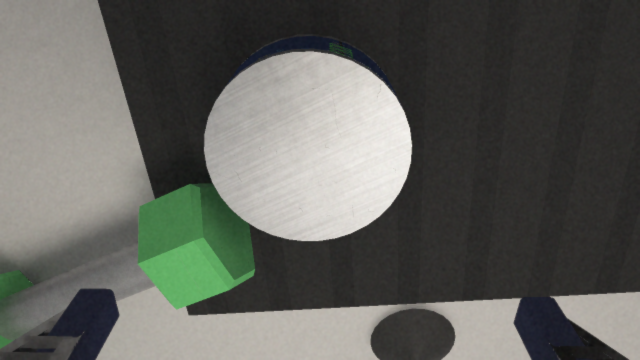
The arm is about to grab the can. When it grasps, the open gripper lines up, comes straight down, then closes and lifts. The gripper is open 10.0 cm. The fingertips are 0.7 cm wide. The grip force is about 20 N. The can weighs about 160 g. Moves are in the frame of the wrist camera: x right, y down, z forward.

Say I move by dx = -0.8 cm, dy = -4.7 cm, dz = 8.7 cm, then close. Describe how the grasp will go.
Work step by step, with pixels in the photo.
Open fingertips: (187, 144) and (412, 148)
Their height above the table: 1.9 cm
Way in: clear.
The fingers overlap it by 1.6 cm from their tips.
Width at the pads: 8.4 cm
Once gripped, the pads press on it head-on.
Weight: about 160 g
Center of mass: (309, 139), 0.3 cm horizontally from the middle of where it's gripped
The pads can hold that.
Answer: It's held firmly, and lifts cleanly.
